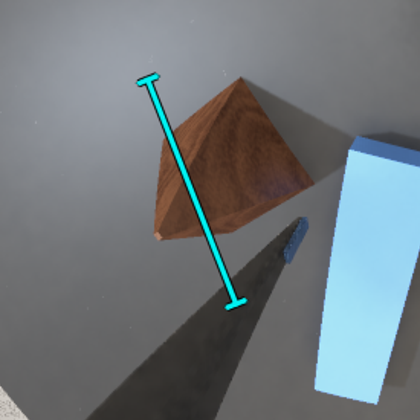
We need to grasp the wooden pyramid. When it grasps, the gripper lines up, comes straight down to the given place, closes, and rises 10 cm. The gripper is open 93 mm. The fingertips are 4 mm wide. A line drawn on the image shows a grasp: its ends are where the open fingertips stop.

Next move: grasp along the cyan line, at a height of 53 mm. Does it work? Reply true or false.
false
